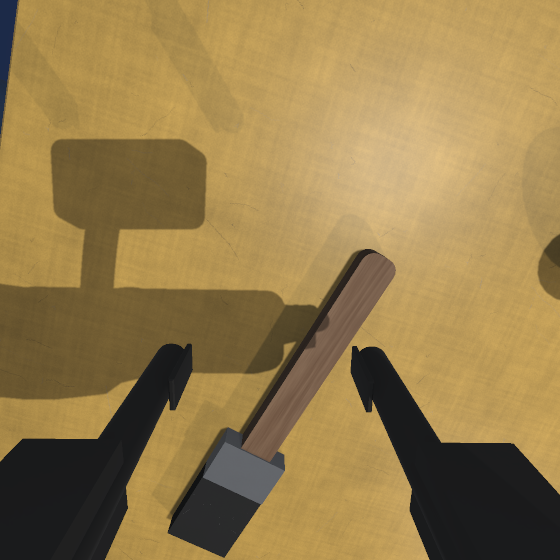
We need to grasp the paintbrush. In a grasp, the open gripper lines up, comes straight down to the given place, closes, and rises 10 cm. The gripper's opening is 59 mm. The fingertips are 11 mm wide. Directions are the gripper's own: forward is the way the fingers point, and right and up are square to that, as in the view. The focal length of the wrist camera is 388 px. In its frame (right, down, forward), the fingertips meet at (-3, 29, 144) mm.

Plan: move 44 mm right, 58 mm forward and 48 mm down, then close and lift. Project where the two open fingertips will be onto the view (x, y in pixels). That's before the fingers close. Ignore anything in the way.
(297, 391) and (404, 392)

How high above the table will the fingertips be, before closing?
3 mm

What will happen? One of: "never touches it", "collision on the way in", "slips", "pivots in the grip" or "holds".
collision on the way in
